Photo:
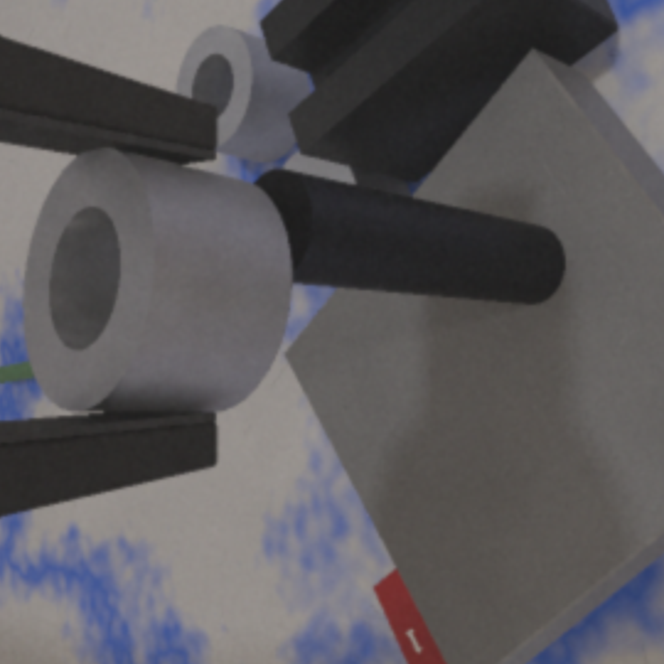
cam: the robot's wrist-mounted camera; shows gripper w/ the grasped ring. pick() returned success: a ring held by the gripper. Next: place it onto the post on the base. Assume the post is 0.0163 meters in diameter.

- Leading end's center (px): [220, 294]
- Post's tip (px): [274, 225]
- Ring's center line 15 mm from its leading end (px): [113, 281]
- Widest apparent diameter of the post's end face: 114 px
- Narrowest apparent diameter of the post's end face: 73 px
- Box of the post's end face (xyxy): [238, 168, 312, 281]
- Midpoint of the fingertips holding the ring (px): [186, 287]
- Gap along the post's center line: 0.0026 m
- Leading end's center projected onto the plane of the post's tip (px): [237, 296]
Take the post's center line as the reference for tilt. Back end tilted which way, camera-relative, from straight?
Away from the camera.
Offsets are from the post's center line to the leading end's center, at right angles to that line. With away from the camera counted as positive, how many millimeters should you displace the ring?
-6.9 mm
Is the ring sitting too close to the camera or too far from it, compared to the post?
Too far
